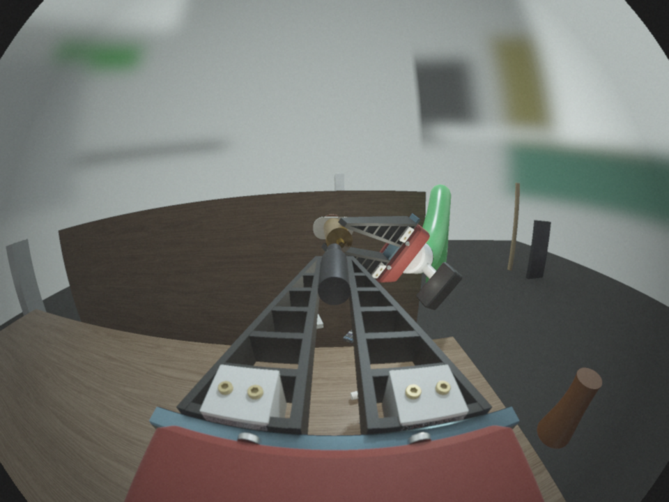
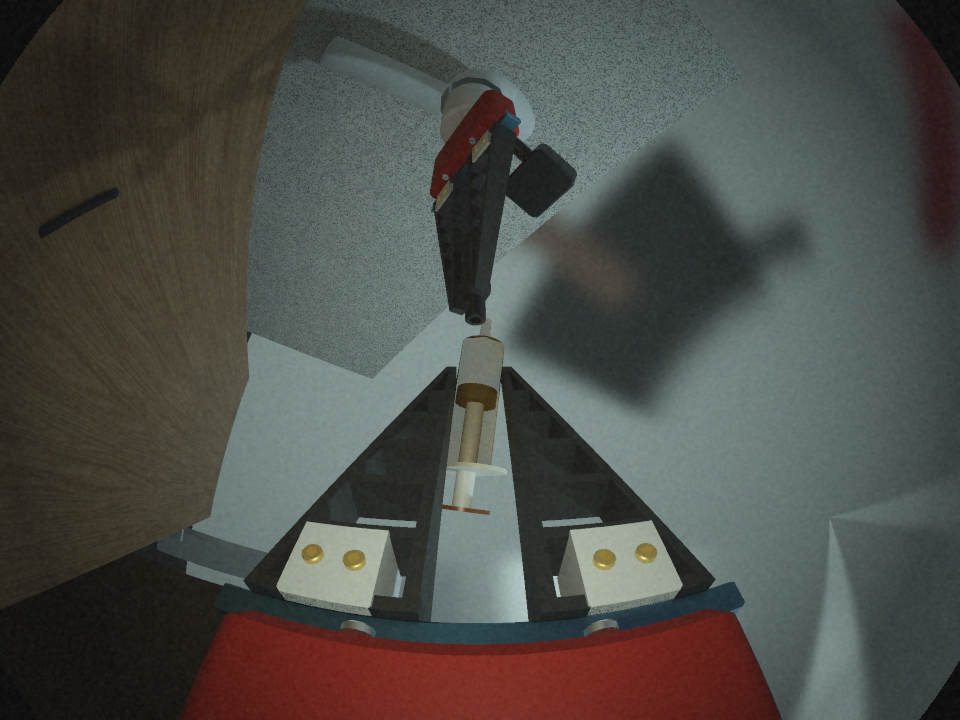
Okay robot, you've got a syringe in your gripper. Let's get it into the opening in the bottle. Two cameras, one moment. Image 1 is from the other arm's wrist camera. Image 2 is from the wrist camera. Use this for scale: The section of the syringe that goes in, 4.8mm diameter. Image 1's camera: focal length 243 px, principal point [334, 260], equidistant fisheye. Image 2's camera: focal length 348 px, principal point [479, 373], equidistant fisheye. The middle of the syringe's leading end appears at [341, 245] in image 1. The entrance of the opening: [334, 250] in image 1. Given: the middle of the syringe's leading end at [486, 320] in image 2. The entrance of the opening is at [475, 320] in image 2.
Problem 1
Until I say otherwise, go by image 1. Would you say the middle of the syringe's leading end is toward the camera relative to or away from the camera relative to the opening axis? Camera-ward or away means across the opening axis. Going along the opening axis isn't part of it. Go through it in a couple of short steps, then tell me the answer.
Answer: Image 1: tip at [341, 245], opening at [334, 250]
Image 2: tip at [486, 320], opening at [475, 320]
Let g be the gap along the axis, d the offset away from image 1's camera, and s the offset to the right in image 1
s ≈ 4.7 mm
In image 1 it looks 3.4 mm out along the axis: 0.35 g - 0.93 d + 0.04 s = 3.4
In image 2 it looks 0.0 mm out along the axis: 0.85 g - 0.3 d - 0.44 s = 0.0
Solving: g = 1.4 mm, d = -2.9 mm
Final answer: toward
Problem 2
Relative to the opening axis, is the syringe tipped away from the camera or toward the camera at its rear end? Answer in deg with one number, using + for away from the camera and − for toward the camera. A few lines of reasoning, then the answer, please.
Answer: Tip at [341, 245]
50 mm back along its center line: [334, 230]
If it were straight, that would be at [339, 224]
The difference has a component of 5.7 px away from the camera
At about 1.17 px/mm, that's 5.7 / 1.17 = 4.9 mm
Its rear end leans asin(4.9 / 50) = 6° that way, so its tip points toward the camera
Final answer: 6
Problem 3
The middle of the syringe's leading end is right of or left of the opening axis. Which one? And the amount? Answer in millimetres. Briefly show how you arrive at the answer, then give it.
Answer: Tip at [341, 245], opening at [334, 250]
Gap along the axis ≈ 1.4 mm
Pushed straight in, it lands at [341, 245]
Its miss has a component of 7.5 px right
Scale that way ≈ 1.61 px/mm
Offset = 7.5 / 1.61 = 4.7 mm
Final answer: right, 4.7 mm
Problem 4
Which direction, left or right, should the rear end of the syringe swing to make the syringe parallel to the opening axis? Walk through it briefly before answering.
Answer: Tip at [341, 245]
50 mm back along its center line: [334, 230]
If it were straight, that would be at [339, 224]
The difference has a component of 5.2 px left
At about 1.22 px/mm, that's 5.2 / 1.22 = 4.3 mm
Its rear end leans asin(4.3 / 50) = 5° that way, so its tip points right
Final answer: right
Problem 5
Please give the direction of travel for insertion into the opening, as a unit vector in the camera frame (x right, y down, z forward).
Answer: [0.00, 0.39, -0.92]
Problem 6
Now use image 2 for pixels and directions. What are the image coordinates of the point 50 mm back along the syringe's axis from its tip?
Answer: [471, 432]
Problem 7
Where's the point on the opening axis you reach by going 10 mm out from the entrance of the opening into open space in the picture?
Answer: [475, 340]
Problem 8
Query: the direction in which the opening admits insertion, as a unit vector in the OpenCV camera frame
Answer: [0.00, -0.92, 0.40]
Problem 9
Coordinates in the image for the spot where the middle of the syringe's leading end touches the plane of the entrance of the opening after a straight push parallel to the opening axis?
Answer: [486, 318]
